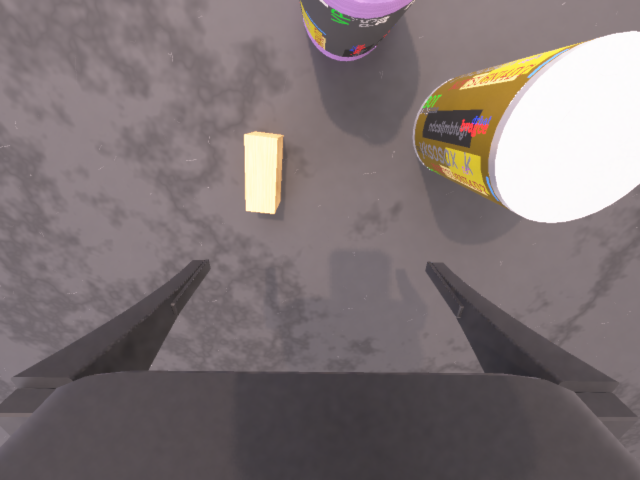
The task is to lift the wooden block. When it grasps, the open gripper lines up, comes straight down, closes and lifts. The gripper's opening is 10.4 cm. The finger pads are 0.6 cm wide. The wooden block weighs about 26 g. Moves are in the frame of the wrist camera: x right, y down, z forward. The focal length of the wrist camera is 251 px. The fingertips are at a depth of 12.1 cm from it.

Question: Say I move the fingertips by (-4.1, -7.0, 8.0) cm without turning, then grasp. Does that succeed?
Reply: Yes

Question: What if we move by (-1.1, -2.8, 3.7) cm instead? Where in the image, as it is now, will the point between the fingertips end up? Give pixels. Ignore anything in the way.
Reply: (302, 214)

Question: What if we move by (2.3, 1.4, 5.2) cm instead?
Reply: (352, 278)

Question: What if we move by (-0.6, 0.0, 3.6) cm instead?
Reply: (309, 259)

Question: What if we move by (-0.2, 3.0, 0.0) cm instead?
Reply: (313, 327)
